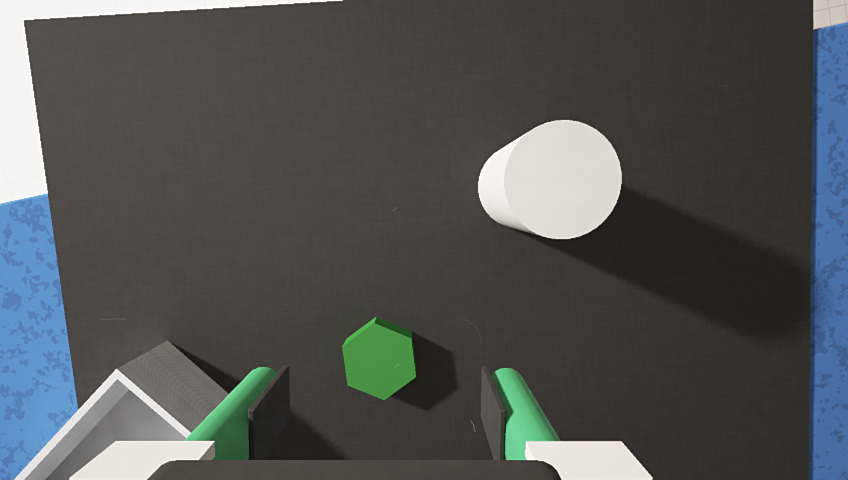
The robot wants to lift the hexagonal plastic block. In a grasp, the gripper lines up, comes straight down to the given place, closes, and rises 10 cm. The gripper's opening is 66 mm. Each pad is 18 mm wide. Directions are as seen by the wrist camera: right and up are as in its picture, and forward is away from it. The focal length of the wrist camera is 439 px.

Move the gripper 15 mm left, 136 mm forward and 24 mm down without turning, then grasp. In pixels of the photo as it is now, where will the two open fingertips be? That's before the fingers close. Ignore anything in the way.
[330, 356] and [431, 356]

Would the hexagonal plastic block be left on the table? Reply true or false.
false

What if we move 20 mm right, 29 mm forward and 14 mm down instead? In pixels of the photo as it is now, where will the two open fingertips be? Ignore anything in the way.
[360, 400] and [520, 400]

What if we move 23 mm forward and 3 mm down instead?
[307, 377] and [473, 377]
